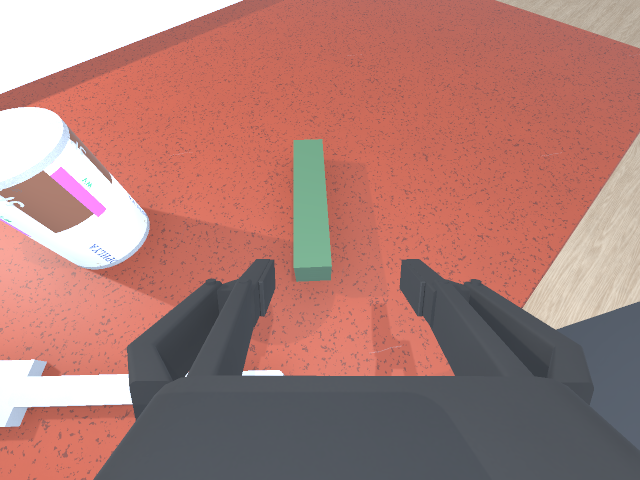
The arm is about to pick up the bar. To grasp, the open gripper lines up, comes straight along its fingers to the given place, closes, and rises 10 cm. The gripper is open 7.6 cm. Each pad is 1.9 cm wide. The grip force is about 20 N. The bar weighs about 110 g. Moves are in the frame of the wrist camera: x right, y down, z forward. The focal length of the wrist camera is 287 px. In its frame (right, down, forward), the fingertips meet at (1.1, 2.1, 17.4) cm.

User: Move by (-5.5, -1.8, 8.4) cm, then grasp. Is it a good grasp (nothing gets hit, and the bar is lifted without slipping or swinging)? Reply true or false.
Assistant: false
